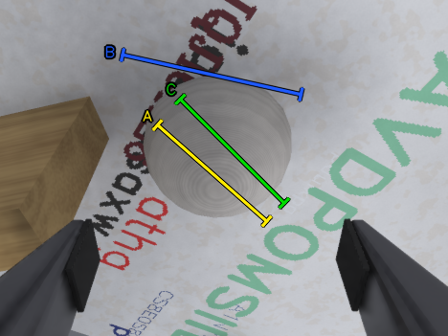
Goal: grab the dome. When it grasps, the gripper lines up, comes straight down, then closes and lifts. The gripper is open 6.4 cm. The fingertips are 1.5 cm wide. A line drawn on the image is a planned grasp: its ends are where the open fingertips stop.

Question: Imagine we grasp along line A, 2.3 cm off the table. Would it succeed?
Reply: No.
